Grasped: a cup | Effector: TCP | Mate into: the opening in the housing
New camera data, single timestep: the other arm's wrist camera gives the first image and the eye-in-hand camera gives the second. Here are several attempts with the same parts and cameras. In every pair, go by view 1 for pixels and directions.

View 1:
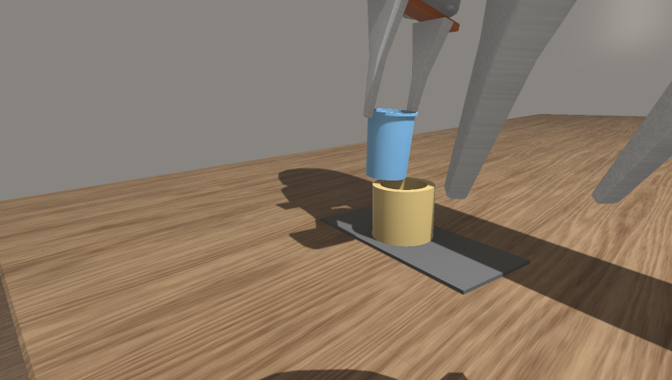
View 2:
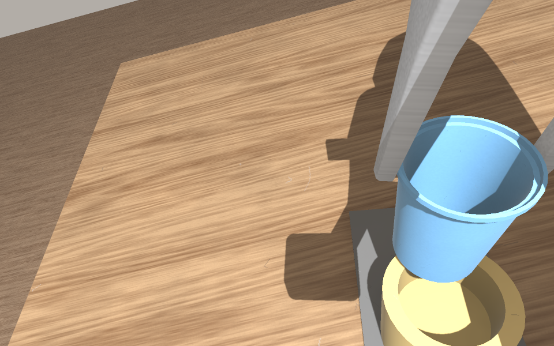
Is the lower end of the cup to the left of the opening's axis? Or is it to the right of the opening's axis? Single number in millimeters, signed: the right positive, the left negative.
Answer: -13.7
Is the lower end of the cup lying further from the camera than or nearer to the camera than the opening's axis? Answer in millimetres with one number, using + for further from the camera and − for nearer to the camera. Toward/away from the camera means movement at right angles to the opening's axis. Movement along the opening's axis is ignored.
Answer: +14.1
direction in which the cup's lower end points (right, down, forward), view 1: [-0.05, 0.96, 0.29]
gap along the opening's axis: 3.5 mm

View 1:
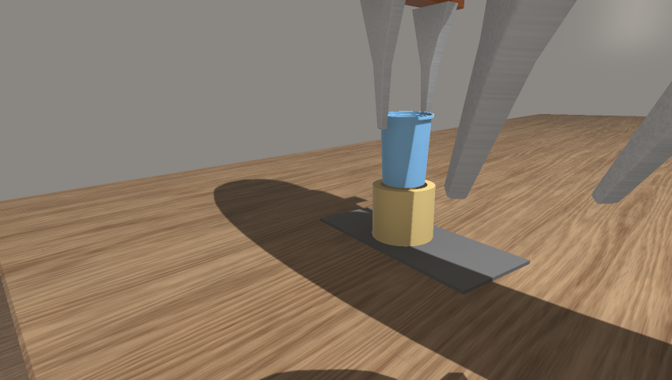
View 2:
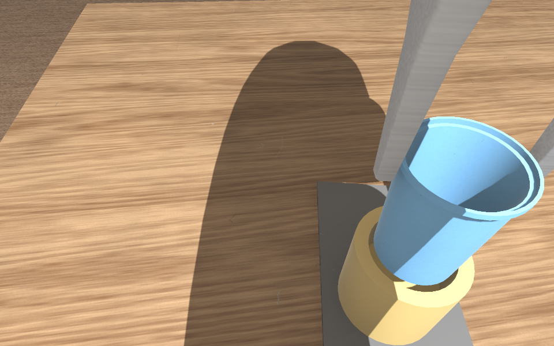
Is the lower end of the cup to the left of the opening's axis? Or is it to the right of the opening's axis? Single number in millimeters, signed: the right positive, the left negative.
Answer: -0.1
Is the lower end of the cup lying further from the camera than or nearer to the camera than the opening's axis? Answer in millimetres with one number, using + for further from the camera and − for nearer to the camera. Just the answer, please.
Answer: +0.1
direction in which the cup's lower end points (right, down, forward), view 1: [0.02, 0.95, 0.30]
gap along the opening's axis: 1.8 mm
